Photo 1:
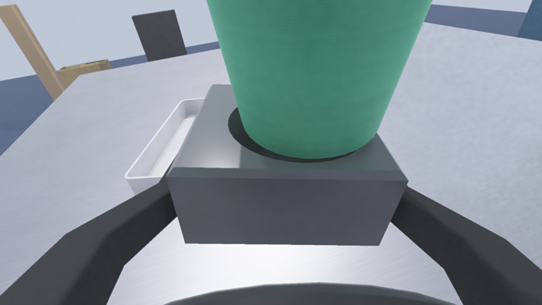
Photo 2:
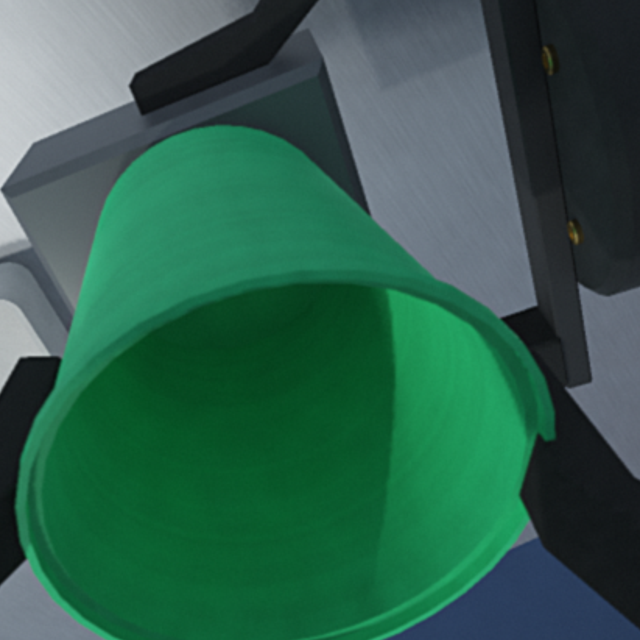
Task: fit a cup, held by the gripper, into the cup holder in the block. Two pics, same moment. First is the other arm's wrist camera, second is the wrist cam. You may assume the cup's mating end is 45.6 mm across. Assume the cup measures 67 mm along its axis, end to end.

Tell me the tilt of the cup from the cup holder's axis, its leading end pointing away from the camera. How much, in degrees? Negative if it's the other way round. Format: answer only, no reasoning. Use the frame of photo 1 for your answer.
+7.0
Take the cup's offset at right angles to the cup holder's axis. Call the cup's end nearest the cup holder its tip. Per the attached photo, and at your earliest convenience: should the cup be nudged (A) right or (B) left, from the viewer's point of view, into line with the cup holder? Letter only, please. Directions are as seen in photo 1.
B
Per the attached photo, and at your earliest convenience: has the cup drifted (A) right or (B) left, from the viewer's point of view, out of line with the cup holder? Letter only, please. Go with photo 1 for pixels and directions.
A
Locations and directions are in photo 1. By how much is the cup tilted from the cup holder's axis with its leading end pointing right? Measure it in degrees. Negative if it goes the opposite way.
+3.9
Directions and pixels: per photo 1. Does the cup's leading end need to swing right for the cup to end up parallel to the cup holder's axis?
No
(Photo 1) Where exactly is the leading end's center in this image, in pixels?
(308, 112)
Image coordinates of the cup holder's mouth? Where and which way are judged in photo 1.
(296, 120)
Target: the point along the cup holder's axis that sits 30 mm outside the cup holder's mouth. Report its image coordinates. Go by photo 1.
(305, 26)
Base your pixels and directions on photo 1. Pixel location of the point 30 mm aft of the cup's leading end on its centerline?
(313, 15)
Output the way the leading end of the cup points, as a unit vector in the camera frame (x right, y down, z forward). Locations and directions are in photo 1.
[0.06, 0.74, 0.67]
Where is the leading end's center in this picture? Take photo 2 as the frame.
(220, 248)
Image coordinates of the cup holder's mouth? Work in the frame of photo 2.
(226, 258)
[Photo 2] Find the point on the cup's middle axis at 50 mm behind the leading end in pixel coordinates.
(267, 416)
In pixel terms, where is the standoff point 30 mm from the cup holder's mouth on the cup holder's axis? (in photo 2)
(226, 338)
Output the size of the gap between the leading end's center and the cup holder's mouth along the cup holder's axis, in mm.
3.3 mm
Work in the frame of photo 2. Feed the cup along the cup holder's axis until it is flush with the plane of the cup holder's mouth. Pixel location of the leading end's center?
(220, 241)
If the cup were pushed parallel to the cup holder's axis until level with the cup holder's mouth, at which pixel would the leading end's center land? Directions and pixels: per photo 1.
(307, 121)
